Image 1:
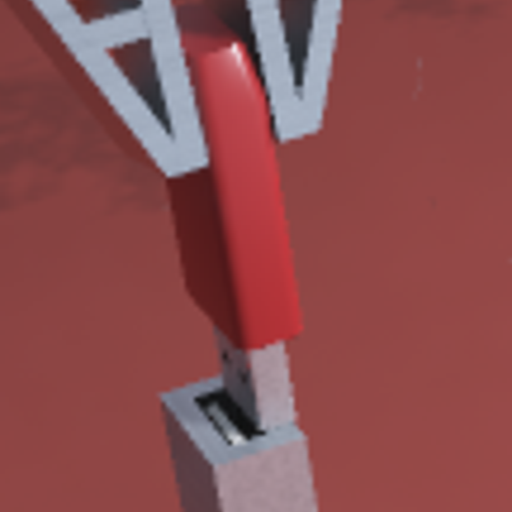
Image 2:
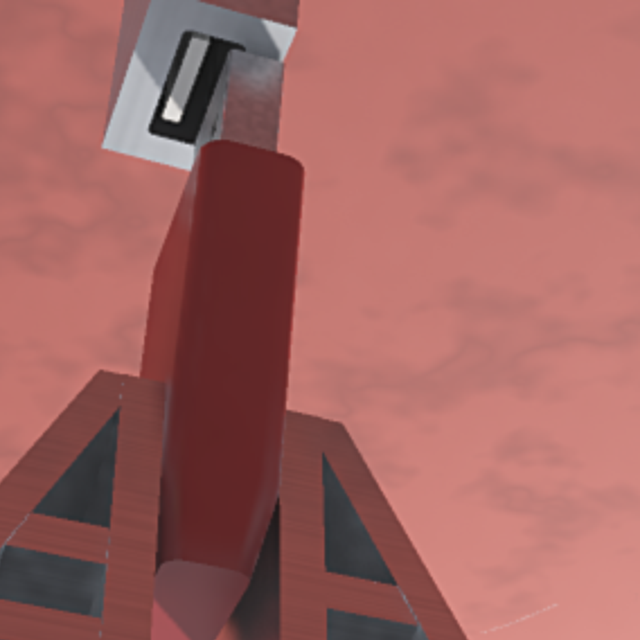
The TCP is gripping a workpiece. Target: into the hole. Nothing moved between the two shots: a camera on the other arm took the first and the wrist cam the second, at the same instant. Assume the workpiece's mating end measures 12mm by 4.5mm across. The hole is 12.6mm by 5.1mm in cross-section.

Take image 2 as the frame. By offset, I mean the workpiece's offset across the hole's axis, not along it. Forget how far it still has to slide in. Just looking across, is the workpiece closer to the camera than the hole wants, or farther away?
farther away
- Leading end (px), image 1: [259, 404]
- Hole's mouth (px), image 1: [230, 415]
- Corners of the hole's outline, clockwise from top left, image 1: [192, 398], [232, 385], [270, 432], [229, 446]
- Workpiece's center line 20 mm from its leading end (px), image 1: [233, 250]
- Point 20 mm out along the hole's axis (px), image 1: [203, 261]
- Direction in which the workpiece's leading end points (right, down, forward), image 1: [0.14, 0.79, 0.59]
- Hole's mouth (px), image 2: [195, 90]
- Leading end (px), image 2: [238, 104]
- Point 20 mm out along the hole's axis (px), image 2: [170, 289]
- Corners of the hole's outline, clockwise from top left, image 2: [184, 28], [247, 45], [205, 148], [145, 133]
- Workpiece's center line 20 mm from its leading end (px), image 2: [217, 302]
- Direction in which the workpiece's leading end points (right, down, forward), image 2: [0.07, -0.87, 0.50]
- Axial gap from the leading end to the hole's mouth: 0.2 mm
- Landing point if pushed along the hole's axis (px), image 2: [238, 102]
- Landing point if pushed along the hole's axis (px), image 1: [260, 405]
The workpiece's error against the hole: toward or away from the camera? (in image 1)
Away
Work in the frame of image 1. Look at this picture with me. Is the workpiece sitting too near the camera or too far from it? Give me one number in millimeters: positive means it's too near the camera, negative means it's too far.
-1.0 mm
